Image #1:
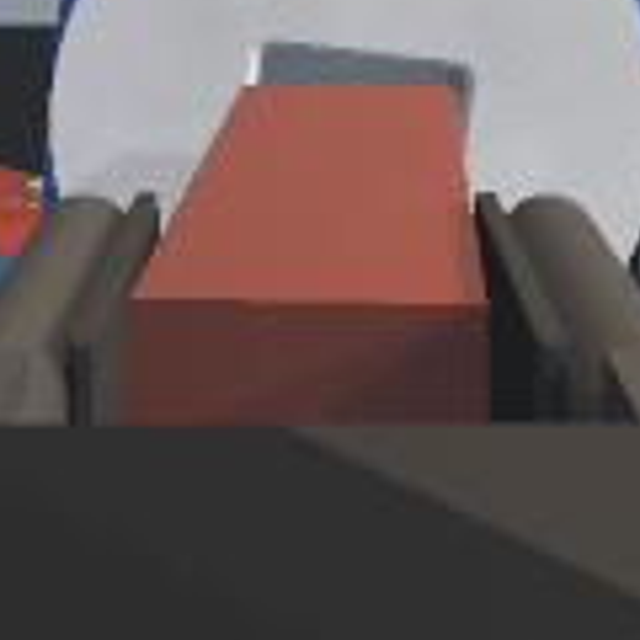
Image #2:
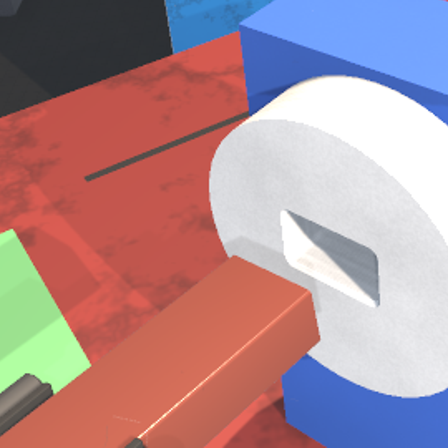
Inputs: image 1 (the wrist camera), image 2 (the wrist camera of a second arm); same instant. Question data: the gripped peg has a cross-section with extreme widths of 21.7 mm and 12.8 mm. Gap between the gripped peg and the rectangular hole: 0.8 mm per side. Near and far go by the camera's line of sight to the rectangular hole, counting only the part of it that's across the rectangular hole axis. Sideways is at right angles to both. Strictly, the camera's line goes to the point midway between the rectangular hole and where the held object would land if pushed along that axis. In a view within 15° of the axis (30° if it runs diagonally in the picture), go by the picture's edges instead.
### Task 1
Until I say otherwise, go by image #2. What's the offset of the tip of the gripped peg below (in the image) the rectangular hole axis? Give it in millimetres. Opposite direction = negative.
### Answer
-1.7
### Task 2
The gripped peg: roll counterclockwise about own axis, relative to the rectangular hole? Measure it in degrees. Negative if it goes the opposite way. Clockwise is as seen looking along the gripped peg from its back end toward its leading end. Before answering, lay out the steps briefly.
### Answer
Across its leading end, its midline runs from x=238, y=278 to x=316, y=316
Matched to the rectangular hole, that would run from x=237, y=273 to x=316, y=321
So it's rolled about 7° counterclockwise
Answer: +7
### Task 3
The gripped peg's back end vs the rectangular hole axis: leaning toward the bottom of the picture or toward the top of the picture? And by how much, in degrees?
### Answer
3 degrees up
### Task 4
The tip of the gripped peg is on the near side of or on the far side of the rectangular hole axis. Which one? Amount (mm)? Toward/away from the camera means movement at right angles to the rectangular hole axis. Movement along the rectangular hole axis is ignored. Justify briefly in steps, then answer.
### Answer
Image #2: leading end at x=275, y=296, rectangular hole at x=329, y=257
Image #1: leading end at x=346, y=147, rectangular hole at x=356, y=121
Let g be the gap along the axis, d the offset away from image #2's camera, and s the offset downward in image #2
s ≈ -1.7 mm
In image #2 it looks 13.1 mm out along the axis: 0.83 g + 0.57 d = 13.1
In image #1 it looks -1.2 mm across the axis (right is positive): -0.74 d + 0.67 s = -1.2
Solving: g = 15.7 mm, d = 0.1 mm
Answer: 0.1 mm to the far side
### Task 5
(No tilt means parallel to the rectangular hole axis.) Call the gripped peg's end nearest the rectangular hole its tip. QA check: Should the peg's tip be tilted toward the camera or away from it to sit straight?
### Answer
The tip should be tilted 2° away from the camera.
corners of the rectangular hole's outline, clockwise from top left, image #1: x=260, y=47, x=467, y=71, x=450, y=195, x=245, y=171
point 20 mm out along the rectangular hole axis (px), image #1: x=360, y=168
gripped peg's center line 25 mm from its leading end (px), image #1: x=335, y=216
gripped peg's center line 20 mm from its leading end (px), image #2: x=204, y=357
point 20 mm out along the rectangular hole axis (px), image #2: x=268, y=315
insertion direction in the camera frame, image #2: [0.65, -0.44, 0.62]
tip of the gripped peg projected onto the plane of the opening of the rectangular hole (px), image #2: x=323, y=252
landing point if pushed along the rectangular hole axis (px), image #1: x=344, y=112
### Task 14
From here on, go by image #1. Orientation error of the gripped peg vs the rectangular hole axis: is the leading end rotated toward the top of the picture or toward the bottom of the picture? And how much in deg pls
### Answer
1 degree down
